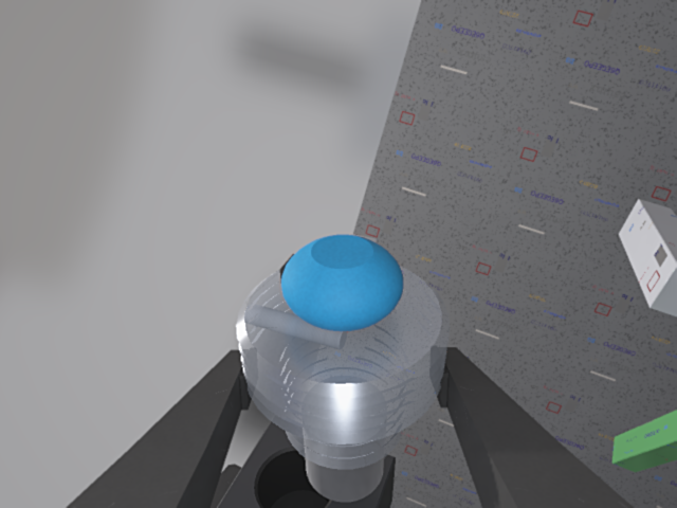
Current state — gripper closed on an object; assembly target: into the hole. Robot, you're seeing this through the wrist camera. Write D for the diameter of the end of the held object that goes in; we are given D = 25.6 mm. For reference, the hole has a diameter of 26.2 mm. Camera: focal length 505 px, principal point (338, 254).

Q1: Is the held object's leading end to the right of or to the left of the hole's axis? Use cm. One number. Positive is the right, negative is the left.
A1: 1.68
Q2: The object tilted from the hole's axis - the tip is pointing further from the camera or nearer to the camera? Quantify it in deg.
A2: 0 degrees
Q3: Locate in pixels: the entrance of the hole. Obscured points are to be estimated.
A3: (295, 482)
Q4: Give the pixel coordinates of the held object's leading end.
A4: (344, 466)
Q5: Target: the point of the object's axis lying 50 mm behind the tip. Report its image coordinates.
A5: (343, 359)
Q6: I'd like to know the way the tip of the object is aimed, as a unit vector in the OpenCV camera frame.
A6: [0.02, 0.83, 0.56]
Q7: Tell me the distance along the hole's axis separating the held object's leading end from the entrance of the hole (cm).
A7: 0.82 cm
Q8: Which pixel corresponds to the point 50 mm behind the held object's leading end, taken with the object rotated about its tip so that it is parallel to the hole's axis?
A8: (343, 359)
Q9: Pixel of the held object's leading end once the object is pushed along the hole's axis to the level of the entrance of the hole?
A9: (345, 481)
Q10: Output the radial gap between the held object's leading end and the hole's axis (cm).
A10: 1.68 cm
